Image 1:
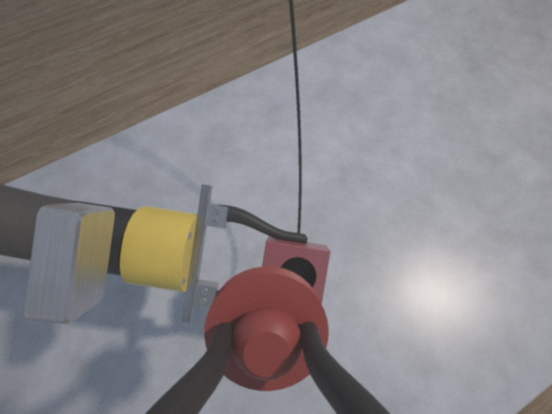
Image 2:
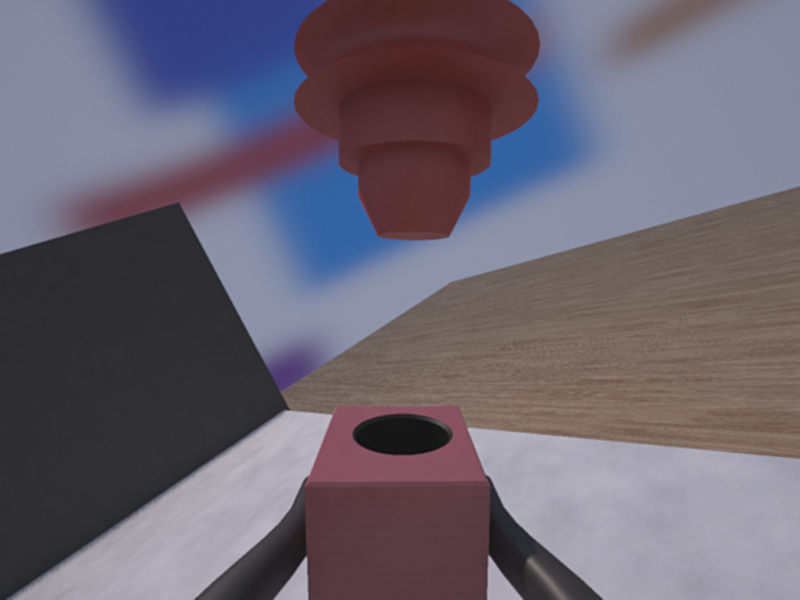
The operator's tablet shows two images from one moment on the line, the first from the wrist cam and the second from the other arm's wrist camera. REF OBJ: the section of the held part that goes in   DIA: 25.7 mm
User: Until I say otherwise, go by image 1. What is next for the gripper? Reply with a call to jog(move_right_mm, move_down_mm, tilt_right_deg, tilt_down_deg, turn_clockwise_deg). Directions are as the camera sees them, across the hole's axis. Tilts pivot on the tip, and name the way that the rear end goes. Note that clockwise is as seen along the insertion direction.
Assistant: jog(18.0, 0.4, -5, -2, 0)
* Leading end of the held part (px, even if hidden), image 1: [266, 300]
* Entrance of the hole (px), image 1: [297, 276]
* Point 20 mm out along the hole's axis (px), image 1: [297, 283]
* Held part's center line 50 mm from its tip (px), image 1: [266, 345]
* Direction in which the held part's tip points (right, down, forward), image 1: [-0.03, -0.07, 1.00]
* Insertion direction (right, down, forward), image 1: [0.06, -0.04, 1.00]
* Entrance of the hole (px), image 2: [402, 432]
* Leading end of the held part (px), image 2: [413, 236]
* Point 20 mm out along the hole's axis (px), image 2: [402, 363]
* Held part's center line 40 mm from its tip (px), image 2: [415, 60]
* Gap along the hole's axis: 55 mm
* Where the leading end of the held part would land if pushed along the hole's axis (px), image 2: [413, 462]
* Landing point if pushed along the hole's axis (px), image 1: [273, 275]

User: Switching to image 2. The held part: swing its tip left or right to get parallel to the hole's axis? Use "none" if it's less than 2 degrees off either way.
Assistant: none
